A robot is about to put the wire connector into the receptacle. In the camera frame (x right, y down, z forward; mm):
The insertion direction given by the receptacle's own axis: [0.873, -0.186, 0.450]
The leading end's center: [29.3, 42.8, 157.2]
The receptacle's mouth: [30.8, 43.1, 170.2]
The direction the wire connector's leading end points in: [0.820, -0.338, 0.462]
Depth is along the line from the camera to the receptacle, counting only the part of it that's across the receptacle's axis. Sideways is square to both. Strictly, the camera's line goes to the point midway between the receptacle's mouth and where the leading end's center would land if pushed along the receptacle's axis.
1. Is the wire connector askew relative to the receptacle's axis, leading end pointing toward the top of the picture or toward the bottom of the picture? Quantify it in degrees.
up, 9 deg

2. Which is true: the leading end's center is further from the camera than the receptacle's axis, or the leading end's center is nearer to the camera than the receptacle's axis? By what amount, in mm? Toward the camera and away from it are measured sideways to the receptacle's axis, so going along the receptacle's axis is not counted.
nearer, 10.6 mm

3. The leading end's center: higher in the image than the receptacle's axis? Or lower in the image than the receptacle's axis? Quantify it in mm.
lower, 3.1 mm
